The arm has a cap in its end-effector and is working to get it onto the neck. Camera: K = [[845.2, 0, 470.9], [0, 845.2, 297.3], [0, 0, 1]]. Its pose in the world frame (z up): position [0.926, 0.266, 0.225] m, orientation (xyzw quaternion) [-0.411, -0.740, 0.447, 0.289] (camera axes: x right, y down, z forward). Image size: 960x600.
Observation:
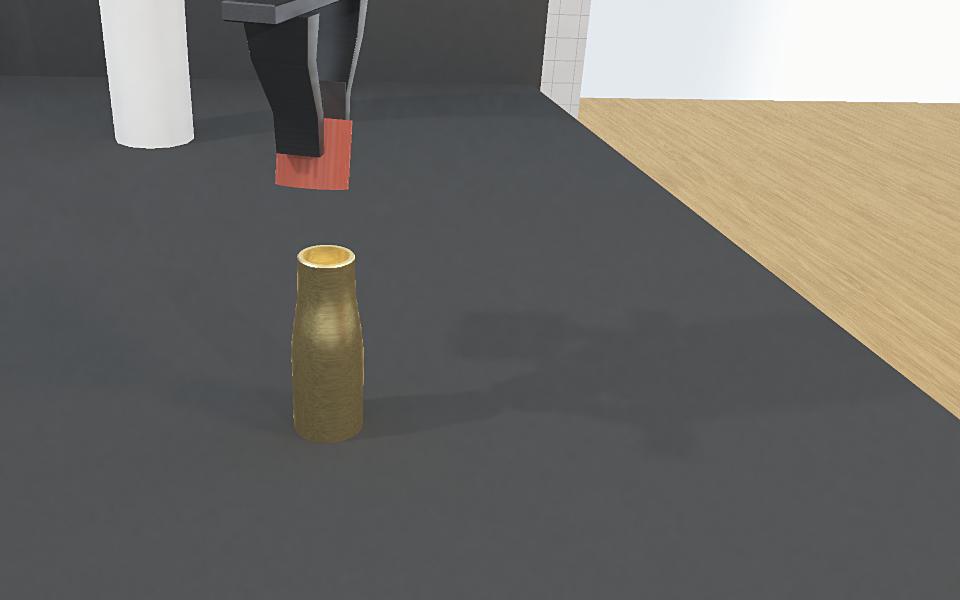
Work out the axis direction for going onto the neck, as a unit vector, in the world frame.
[0.00, 0.00, -1.00]
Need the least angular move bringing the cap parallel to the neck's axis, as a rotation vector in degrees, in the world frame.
[-6, 13, 0]
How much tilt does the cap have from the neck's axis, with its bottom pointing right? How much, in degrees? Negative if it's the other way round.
-4.0
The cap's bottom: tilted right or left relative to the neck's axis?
left
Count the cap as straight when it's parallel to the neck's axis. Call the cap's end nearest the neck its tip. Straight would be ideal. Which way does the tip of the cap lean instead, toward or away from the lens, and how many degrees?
Toward the lens, 14.1°
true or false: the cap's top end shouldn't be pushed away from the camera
true
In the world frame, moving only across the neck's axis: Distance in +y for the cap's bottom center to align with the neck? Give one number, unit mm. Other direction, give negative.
5.4
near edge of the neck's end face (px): x=326, y=266
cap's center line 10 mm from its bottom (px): x=313, y=161
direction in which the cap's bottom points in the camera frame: [-0.09, 0.98, 0.19]
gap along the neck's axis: 29.7 mm
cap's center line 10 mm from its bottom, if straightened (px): x=311, y=162
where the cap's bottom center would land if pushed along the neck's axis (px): x=313, y=253
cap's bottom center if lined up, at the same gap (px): x=325, y=187
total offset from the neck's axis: 5.6 mm
